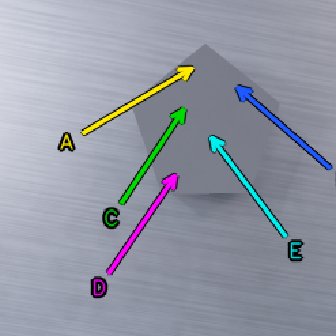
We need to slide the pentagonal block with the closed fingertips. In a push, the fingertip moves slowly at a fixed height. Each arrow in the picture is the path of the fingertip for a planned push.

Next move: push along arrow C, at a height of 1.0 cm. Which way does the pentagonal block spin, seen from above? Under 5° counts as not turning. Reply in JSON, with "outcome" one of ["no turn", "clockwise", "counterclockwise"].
{"outcome": "clockwise"}
